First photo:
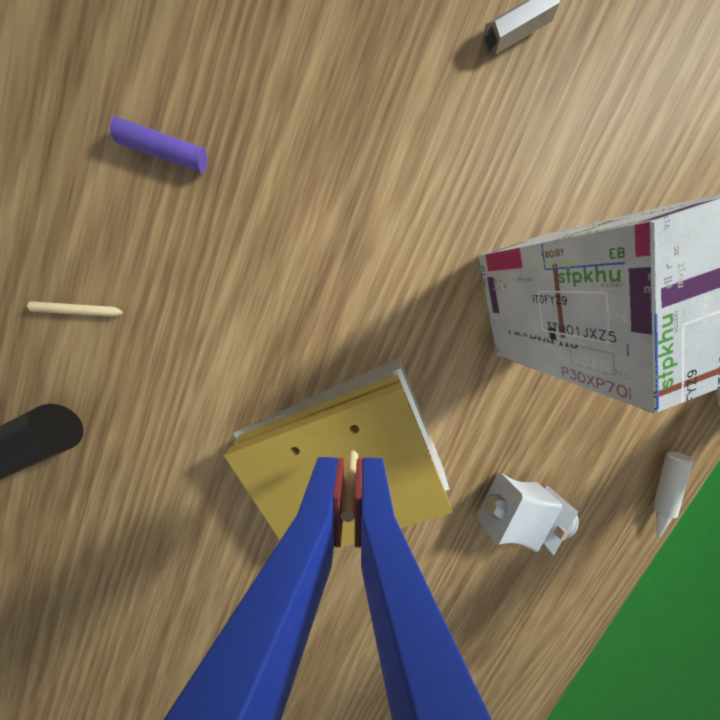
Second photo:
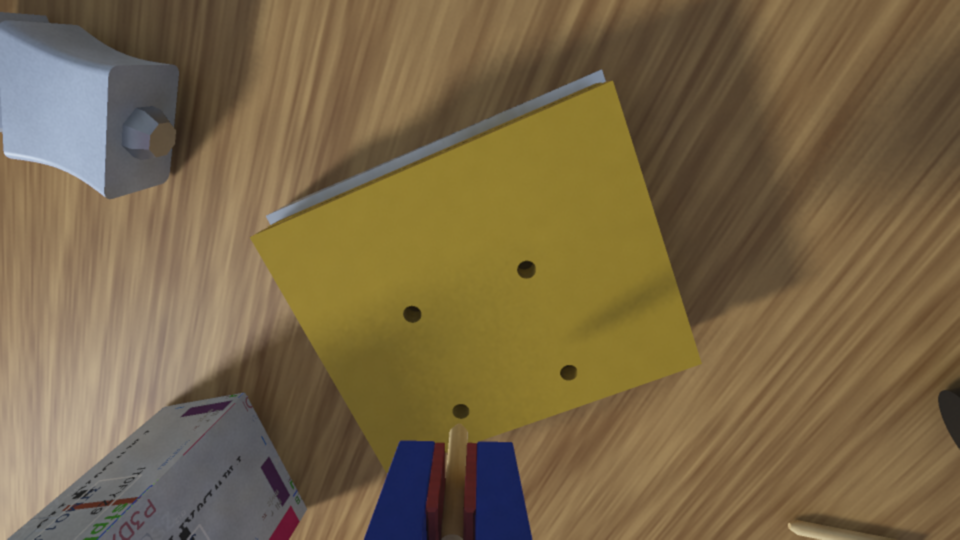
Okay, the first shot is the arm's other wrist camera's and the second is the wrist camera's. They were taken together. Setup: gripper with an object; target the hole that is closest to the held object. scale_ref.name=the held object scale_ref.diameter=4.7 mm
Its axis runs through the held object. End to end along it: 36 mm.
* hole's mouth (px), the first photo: (354, 429)
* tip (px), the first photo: (353, 452)
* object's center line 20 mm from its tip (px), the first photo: (350, 482)
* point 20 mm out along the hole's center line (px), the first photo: (352, 454)
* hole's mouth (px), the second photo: (460, 411)
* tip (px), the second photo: (459, 426)
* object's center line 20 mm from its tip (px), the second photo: (455, 482)
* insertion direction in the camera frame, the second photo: [0.01, -0.32, 0.95]
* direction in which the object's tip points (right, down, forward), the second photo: [0.00, -0.33, 0.94]
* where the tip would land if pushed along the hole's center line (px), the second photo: (461, 399)
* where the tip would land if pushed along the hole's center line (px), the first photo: (354, 436)
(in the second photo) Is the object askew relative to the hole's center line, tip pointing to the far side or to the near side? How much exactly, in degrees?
1° to the near side
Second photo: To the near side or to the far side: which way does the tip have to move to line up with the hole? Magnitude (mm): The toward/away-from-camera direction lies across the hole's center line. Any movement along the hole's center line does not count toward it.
4 mm to the far side
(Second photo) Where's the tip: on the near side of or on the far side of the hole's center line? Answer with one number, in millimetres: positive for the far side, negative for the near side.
-4
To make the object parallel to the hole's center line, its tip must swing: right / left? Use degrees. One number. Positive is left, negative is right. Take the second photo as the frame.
-1
